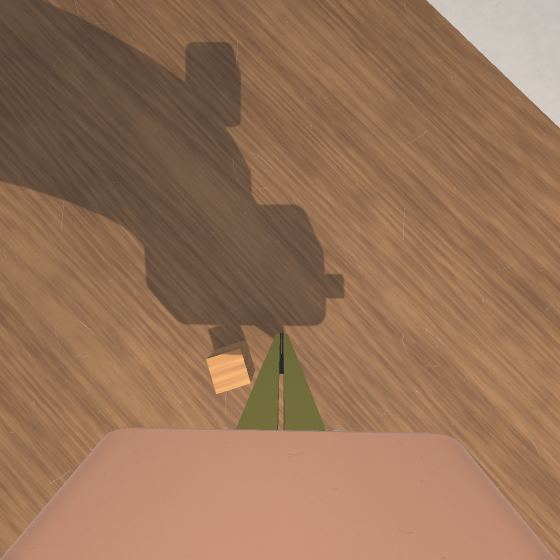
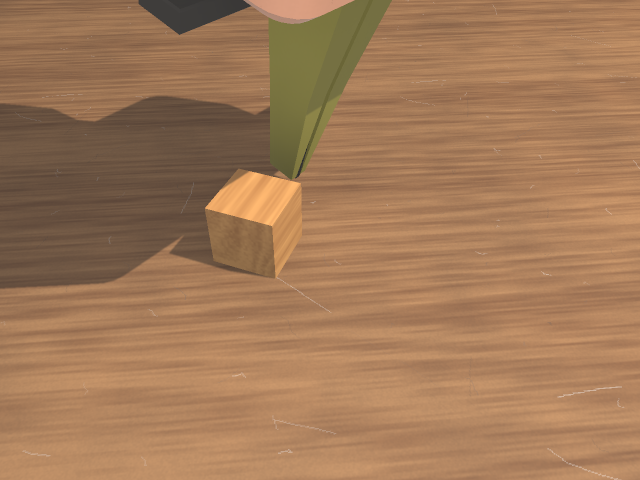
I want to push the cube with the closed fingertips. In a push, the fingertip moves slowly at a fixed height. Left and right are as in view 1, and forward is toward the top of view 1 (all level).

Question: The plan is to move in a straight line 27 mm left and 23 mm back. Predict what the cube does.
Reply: It slides, and turns clockwise by about 40° (seen from above).

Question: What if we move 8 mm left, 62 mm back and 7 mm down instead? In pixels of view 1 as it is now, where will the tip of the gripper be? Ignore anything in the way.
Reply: (271, 420)

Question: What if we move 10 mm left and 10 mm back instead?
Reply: (268, 354)
